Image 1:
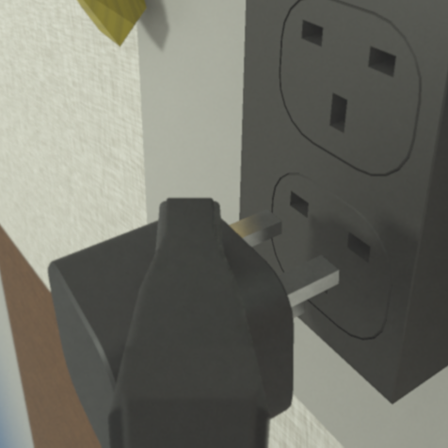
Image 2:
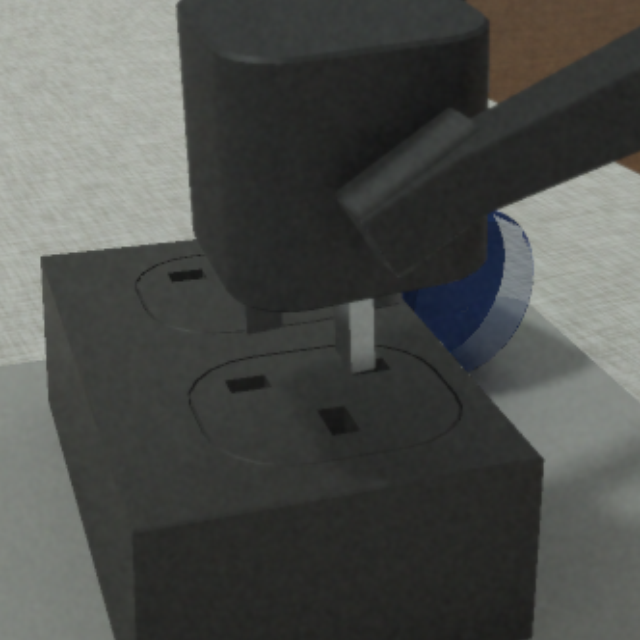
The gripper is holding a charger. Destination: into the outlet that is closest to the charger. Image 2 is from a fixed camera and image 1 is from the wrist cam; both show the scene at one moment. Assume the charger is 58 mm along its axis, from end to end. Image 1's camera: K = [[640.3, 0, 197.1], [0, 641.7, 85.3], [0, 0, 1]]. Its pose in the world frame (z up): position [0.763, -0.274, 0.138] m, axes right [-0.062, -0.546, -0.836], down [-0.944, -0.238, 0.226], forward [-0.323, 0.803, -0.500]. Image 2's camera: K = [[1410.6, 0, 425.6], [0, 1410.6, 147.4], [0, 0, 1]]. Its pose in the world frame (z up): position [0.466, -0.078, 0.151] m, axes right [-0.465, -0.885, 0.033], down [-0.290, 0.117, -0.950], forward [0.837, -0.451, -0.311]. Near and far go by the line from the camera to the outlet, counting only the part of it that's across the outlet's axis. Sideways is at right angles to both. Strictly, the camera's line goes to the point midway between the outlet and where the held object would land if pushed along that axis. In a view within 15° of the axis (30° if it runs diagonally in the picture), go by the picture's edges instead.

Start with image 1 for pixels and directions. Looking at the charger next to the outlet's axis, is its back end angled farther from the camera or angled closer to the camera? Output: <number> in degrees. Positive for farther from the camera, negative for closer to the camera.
5
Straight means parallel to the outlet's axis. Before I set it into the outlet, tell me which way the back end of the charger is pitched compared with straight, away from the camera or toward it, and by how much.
Away from the camera by 5°
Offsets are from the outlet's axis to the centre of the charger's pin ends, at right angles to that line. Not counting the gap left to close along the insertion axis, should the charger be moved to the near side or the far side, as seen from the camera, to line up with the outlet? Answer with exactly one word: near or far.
far
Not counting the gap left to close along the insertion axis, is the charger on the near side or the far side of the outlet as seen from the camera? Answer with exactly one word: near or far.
near
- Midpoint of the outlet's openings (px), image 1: [324, 253]
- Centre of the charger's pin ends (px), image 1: [301, 273]
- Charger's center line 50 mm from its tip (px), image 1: [122, 358]
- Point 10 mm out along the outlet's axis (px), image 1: [296, 267]
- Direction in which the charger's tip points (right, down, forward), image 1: [0.87, -0.25, 0.43]
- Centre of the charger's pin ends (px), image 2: [340, 340]
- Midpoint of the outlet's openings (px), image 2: [325, 399]
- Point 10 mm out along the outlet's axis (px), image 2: [325, 346]
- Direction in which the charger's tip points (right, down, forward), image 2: [0.01, 0.93, 0.38]
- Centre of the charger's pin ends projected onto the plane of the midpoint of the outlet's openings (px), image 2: [339, 396]
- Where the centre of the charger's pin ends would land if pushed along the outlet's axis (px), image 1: [331, 258]
